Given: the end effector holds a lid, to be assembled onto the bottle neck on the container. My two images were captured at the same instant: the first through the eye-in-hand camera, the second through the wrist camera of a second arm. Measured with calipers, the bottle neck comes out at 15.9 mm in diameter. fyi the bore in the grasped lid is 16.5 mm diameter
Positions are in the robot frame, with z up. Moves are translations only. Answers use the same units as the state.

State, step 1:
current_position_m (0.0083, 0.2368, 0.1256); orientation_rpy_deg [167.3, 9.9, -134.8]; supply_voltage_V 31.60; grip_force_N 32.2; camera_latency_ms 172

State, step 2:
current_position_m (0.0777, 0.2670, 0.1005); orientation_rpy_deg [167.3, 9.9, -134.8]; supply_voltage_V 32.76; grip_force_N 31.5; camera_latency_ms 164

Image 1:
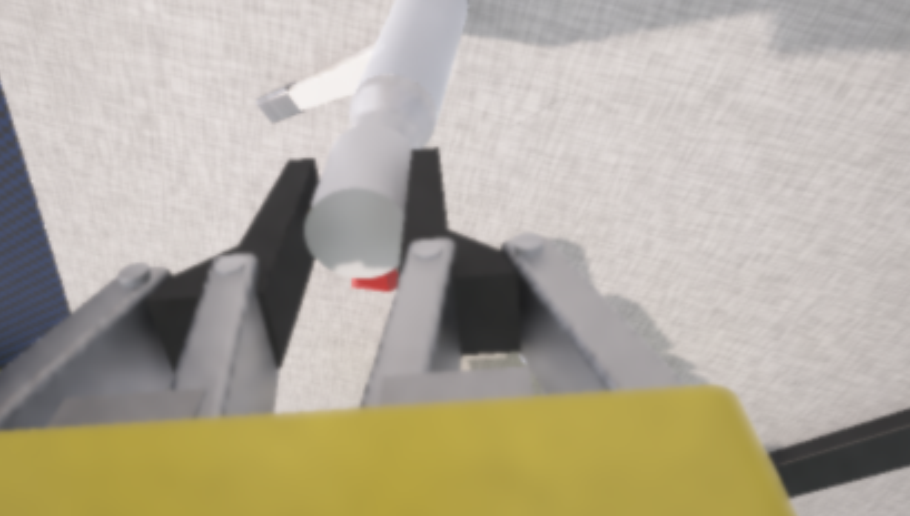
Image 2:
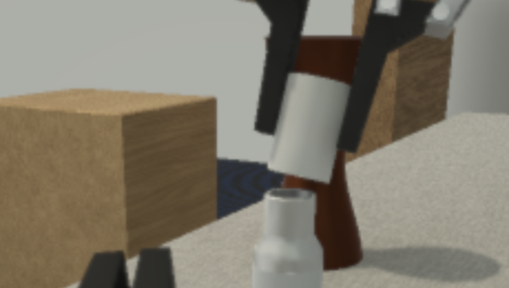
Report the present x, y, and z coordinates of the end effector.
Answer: (0.0777, 0.2670, 0.1005)
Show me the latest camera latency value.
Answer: 164 ms
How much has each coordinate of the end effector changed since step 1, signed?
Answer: (0.0694, 0.0302, -0.0251)
